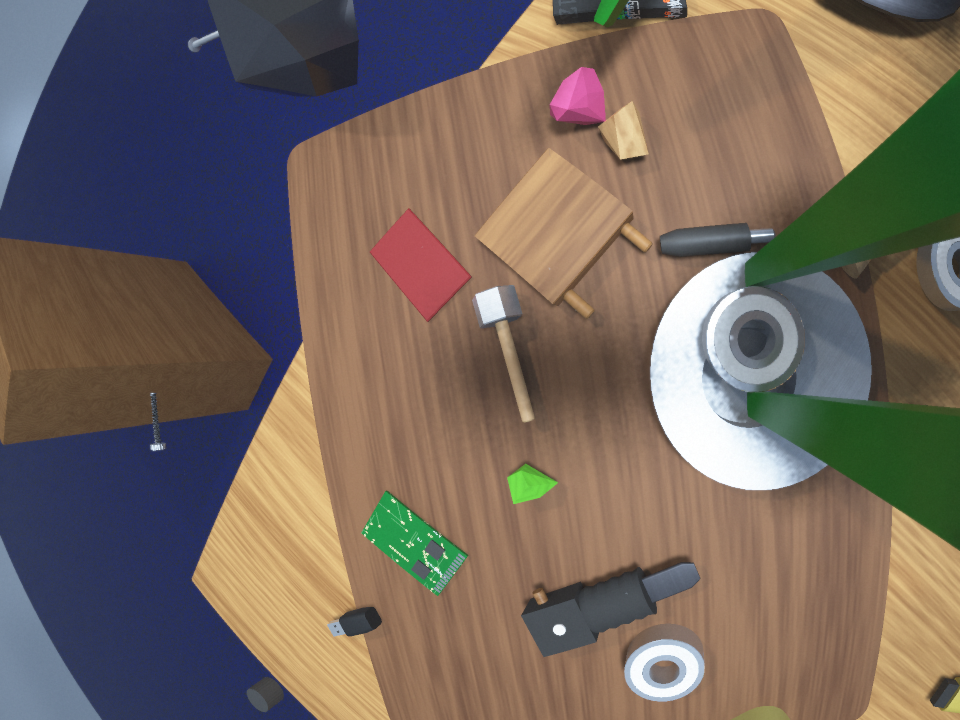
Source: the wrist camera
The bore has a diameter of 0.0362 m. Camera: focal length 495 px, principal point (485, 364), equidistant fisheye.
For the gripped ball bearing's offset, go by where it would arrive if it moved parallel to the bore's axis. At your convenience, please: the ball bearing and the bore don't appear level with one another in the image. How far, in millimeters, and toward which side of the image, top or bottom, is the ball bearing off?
Toward the top, 14.2 mm
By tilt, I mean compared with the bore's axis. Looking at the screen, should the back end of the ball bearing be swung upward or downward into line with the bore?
upward
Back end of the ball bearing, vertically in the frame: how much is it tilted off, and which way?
3°, down
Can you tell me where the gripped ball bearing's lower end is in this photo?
(749, 338)
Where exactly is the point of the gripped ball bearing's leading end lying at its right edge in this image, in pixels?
(794, 338)
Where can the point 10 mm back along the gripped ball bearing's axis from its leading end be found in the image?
(754, 339)
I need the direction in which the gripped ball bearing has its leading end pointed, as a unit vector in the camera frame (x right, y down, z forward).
[0.33, -0.09, 0.94]
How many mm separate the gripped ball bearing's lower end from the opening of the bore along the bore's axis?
Unclear from nearly end-on: about 0 to 12 mm. A look from the side would settle it.
